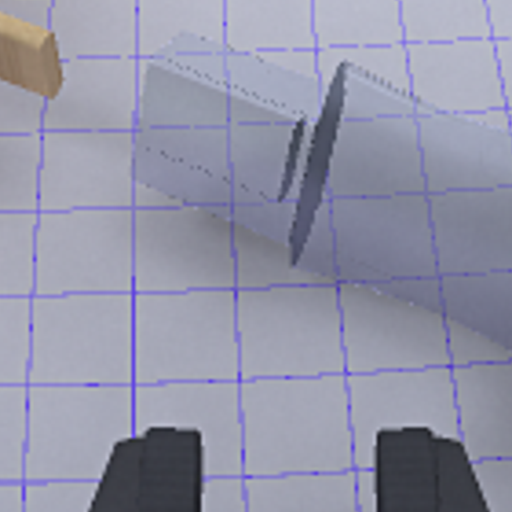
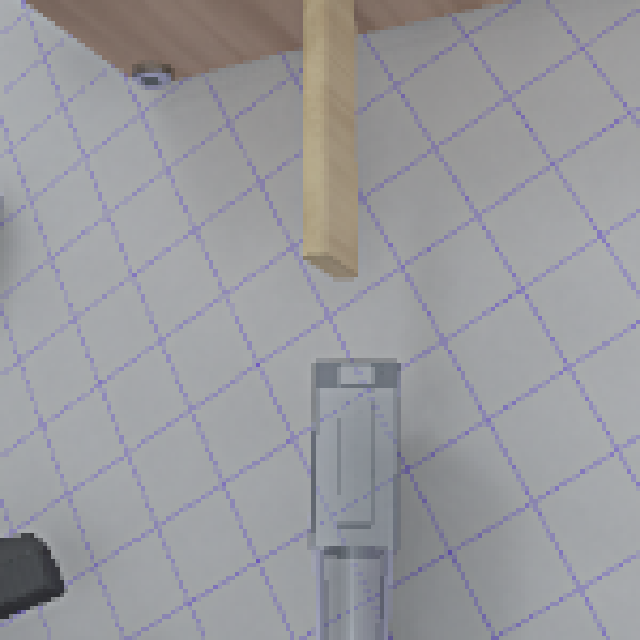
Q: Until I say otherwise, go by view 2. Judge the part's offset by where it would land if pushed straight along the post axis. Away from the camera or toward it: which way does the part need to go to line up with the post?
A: toward
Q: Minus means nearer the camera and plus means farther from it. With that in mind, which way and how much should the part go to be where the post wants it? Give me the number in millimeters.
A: -1.9 mm
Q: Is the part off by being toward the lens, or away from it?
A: Away from the lens, 1.9 mm.
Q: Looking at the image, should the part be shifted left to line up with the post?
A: Yes
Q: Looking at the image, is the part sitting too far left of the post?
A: No
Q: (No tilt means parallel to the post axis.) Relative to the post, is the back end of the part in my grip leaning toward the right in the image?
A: No
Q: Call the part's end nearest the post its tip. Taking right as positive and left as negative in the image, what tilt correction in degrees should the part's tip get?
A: -2°
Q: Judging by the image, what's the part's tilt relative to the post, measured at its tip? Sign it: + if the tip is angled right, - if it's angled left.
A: 2°
